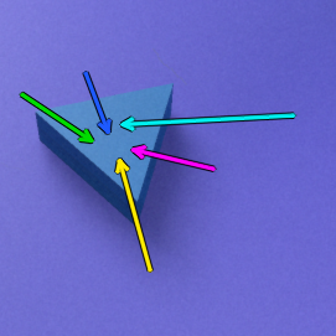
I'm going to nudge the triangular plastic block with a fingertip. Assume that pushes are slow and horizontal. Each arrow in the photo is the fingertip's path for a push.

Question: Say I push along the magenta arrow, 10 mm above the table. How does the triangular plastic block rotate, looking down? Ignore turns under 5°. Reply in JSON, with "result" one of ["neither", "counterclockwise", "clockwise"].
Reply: {"result": "neither"}

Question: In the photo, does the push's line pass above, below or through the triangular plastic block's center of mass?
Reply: Through it

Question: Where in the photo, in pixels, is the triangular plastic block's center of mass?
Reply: [115, 144]

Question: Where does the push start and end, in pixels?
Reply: From [213, 168] to [133, 149]
